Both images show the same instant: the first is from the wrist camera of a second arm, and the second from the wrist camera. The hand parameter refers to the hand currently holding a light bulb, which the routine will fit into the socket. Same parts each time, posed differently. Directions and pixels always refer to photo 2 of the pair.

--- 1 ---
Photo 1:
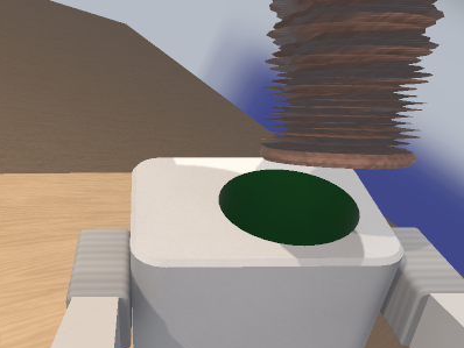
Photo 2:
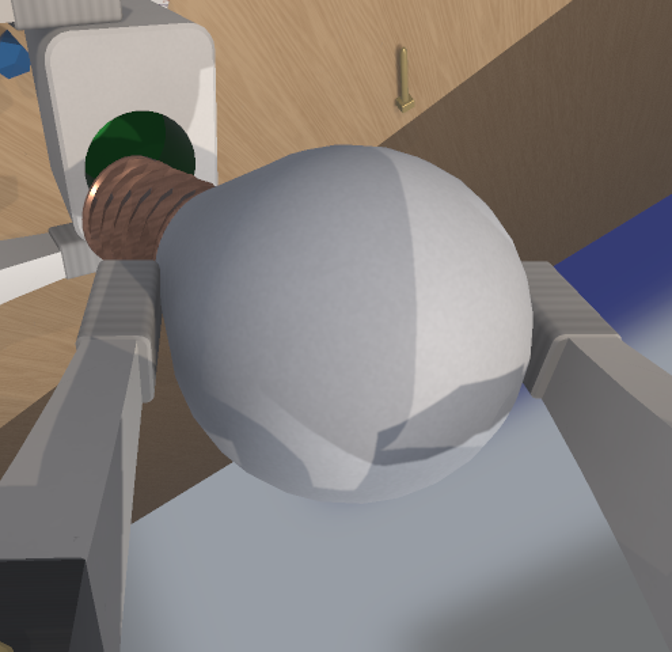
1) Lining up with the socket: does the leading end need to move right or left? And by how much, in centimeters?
right, 0.7 cm
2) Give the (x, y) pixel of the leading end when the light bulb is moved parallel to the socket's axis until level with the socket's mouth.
(115, 188)
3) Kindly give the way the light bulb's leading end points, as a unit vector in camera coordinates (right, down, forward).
[-0.70, -0.43, 0.56]
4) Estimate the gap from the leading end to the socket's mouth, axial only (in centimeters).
1.3 cm

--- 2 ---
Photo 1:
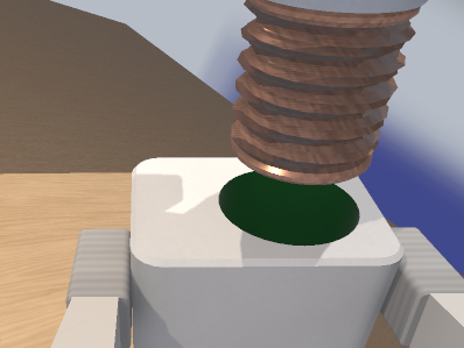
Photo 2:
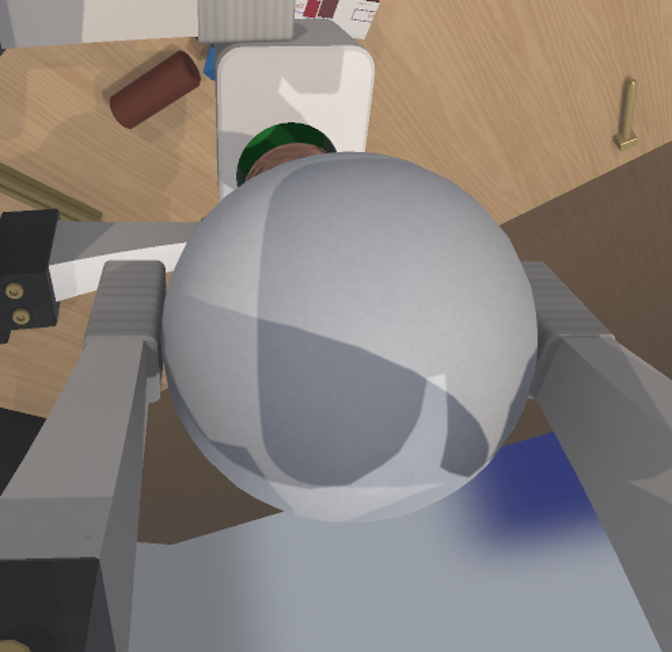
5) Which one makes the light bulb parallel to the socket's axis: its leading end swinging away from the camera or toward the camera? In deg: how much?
0°
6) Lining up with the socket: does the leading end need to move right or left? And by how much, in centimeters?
0.0 cm
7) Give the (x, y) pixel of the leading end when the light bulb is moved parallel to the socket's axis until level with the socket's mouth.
(288, 175)
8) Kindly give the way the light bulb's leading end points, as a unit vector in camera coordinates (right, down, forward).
[-0.05, -0.58, 0.81]
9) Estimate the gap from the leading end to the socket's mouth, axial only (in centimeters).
1.1 cm

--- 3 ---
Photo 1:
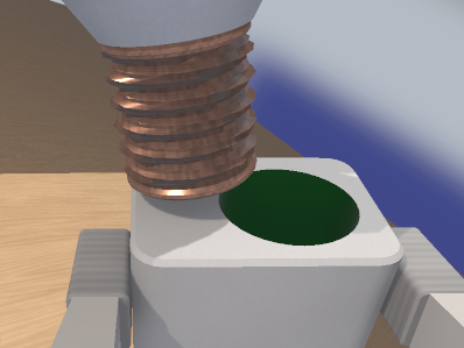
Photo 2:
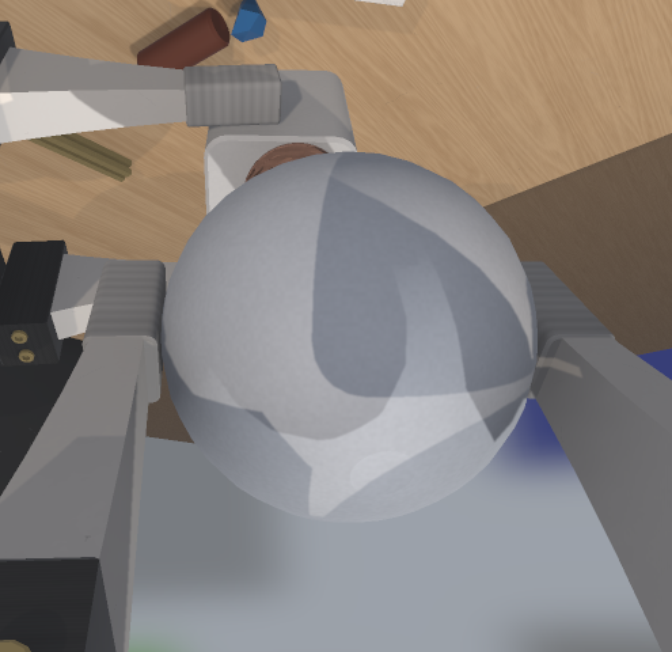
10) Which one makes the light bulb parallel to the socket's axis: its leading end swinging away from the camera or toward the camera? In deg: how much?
toward, 9°
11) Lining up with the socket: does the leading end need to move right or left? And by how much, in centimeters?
left, 0.6 cm
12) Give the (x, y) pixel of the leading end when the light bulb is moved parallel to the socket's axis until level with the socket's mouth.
(293, 181)
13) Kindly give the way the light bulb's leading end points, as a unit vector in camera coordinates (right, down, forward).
[-0.05, -0.58, 0.81]
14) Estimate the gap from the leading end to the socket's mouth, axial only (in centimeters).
0.5 cm
